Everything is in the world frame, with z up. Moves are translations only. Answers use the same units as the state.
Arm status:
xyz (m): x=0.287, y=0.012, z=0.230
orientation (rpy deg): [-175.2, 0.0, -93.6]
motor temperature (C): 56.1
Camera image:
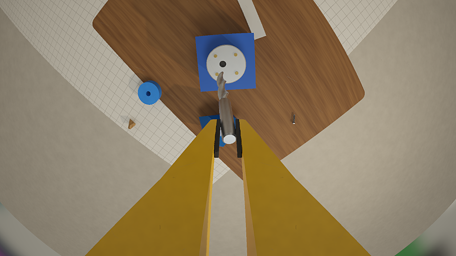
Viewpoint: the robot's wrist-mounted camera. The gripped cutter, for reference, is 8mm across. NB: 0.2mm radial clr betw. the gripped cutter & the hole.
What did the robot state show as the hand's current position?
x=0.287, y=0.012, z=0.230
